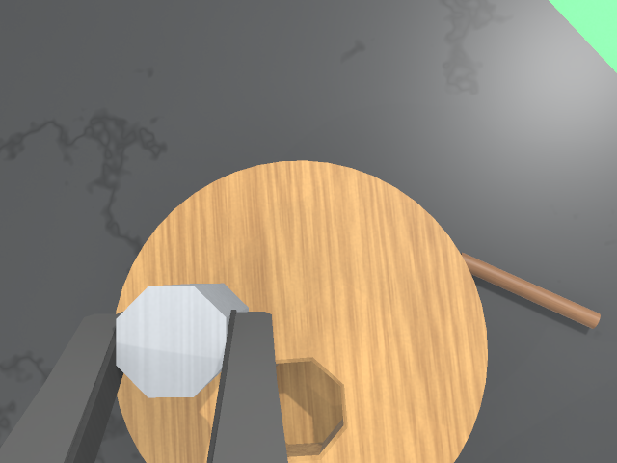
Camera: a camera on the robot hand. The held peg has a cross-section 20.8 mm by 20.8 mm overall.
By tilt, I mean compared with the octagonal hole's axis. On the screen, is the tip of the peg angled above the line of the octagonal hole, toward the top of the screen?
Yes
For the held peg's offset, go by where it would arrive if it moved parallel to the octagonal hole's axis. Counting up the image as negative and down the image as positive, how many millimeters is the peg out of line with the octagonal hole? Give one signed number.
-21 mm
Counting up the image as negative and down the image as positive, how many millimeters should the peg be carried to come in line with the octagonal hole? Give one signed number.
+21 mm
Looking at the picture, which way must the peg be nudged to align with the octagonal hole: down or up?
Down
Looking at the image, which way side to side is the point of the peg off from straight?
Left
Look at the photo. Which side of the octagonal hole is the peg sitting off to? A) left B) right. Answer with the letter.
A
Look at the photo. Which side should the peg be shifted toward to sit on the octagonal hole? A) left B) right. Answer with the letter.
B
